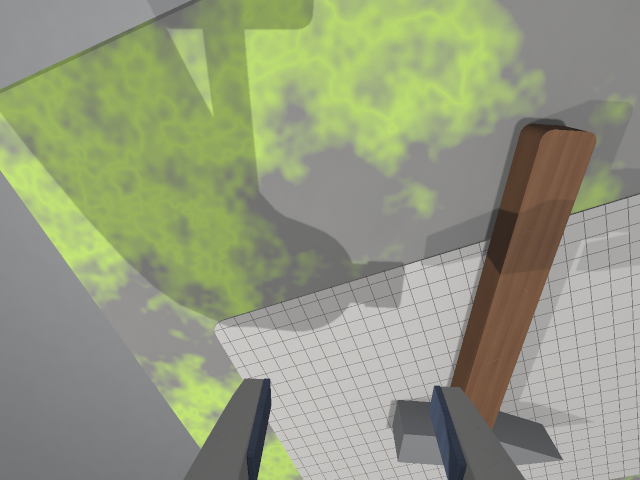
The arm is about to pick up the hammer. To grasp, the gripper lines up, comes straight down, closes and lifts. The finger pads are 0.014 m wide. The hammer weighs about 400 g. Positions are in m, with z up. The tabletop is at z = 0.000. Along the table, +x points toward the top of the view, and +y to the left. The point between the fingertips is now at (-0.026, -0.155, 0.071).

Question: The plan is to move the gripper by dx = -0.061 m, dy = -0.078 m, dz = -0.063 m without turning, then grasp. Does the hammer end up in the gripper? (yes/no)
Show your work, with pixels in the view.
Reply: Open fingertips: (421, 387) and (525, 391)
Their height above the table: 0.008 m
Way in: clear.
The fingers overlap it by 0.011 m from their tips.
Width at the pads: 0.021 m
Once gripped, the pads press on it head-on.
Weight: about 400 g
Center of mass: (463, 422), 0.023 m horizontally from the middle of where it's gripped
The pads can hold that.
Answer: yes
